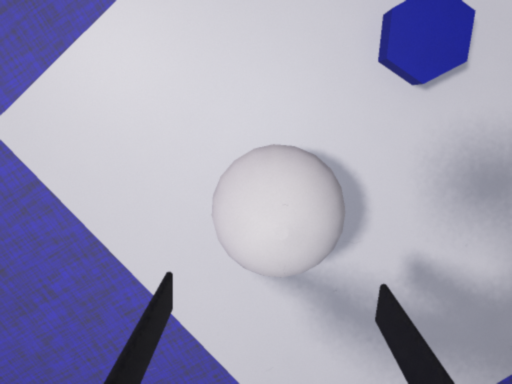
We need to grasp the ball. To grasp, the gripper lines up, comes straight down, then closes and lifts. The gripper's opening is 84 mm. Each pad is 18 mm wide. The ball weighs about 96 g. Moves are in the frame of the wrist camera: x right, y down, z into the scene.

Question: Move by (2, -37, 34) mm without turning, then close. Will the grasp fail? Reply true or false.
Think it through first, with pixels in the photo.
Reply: Open fingertips: (191, 200) and (357, 210)
Their height above the table: 37 mm
Way in: clear.
The fingers overlap it by 31 mm from their tips.
Width at the pads: 66 mm
Once gripped, the pads press on it about 10° from head-on.
Weight: about 96 g
Center of mass: (277, 210), 3 mm horizontally from the middle of where it's gripped
The pads can hold that.
Answer: false
